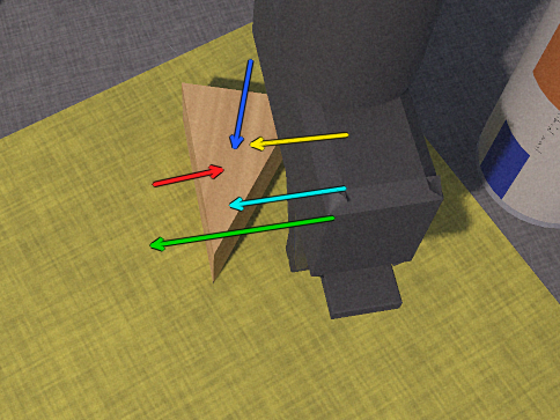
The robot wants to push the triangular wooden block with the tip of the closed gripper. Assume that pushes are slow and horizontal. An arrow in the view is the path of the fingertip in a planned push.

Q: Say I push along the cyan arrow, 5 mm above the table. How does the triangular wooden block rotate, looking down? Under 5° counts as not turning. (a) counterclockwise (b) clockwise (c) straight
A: b
